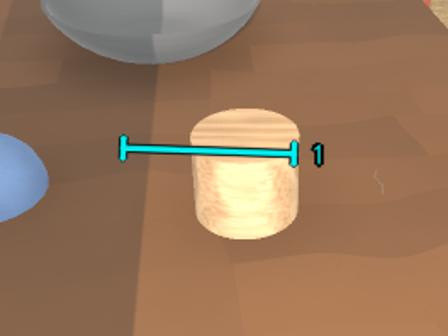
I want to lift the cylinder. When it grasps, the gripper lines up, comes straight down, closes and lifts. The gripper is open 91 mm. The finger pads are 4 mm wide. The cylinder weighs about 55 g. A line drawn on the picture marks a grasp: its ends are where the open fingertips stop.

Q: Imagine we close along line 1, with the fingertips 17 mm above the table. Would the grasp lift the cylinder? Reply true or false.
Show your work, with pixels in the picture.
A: Open fingertips: [123, 148] and [294, 153]
Way in: clear.
The fingers overlap it by 26 mm from their tips.
They only catch its edge, so the first finger pushes it aside.
Answer: false
